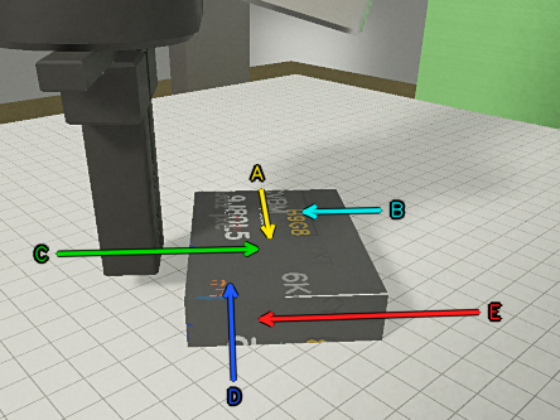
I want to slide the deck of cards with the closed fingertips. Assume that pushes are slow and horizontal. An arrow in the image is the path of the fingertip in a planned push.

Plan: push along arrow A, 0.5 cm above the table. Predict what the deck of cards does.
It slides along with almost no turn.
